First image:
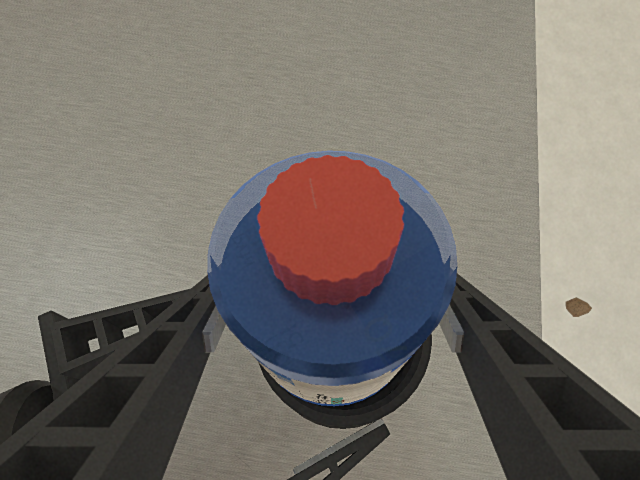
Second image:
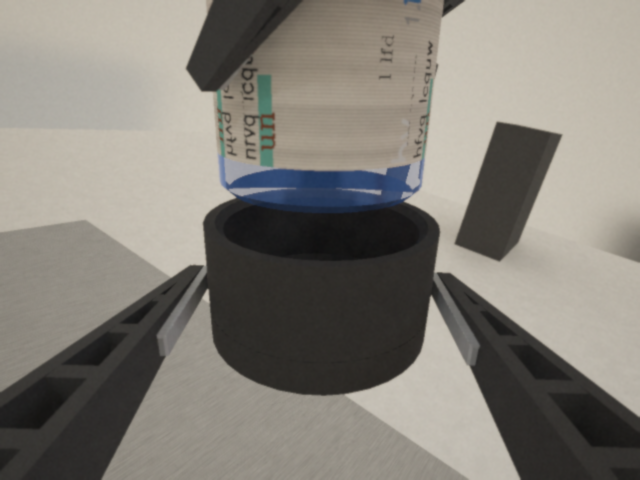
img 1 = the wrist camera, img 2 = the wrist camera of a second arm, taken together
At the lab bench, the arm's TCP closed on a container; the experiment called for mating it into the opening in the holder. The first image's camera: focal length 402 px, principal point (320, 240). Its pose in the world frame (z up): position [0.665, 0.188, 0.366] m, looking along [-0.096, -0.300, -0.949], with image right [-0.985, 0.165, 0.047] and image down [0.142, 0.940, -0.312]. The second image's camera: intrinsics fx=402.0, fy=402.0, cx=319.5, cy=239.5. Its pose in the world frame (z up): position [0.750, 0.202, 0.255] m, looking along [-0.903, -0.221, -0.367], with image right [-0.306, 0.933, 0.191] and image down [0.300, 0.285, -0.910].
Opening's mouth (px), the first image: (342, 328)
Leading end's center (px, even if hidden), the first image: (332, 325)
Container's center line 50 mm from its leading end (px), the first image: (331, 266)
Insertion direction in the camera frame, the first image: [0.03, 0.45, 0.89]
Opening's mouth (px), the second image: (321, 217)
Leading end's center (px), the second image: (320, 185)
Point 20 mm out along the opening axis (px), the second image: (324, 143)
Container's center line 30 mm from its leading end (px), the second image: (323, 57)
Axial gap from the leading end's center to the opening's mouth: 10.0 mm
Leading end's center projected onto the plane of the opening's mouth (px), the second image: (319, 221)
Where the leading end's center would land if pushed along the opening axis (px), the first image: (332, 332)
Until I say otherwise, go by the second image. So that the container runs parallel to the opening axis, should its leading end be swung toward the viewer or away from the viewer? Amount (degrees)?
Away, 0.1°
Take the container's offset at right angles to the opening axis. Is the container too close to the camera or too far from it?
Too close
